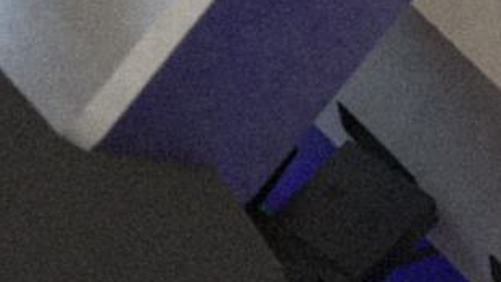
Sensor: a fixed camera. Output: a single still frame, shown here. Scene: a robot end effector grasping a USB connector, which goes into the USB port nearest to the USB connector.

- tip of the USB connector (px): (394, 179)
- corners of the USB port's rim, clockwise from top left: (339, 102), (414, 178), (418, 203), (344, 128)
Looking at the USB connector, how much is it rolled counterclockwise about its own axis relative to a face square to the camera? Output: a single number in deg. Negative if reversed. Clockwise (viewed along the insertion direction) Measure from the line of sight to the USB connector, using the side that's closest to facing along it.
+26.0
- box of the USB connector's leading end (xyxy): [347, 136, 440, 221]
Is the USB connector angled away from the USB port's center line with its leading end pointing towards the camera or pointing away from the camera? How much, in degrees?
away, 4.5°
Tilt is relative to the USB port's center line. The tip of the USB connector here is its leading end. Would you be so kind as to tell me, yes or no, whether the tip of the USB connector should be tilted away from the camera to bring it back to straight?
No
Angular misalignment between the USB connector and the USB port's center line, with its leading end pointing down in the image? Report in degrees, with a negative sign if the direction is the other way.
-9.1
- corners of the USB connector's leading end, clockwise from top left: (347, 136), (437, 198), (440, 221), (353, 160)
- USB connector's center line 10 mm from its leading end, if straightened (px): (316, 236)
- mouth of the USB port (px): (378, 153)
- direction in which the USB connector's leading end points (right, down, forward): [0.62, -0.66, 0.43]
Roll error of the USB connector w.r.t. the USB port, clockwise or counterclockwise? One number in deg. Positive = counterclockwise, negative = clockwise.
0.0
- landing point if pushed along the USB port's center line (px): (403, 172)
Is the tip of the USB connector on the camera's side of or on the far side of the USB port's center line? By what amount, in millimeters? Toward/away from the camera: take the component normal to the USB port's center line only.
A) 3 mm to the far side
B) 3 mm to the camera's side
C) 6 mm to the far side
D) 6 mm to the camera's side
B
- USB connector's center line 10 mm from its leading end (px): (328, 247)
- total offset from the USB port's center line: 4 mm
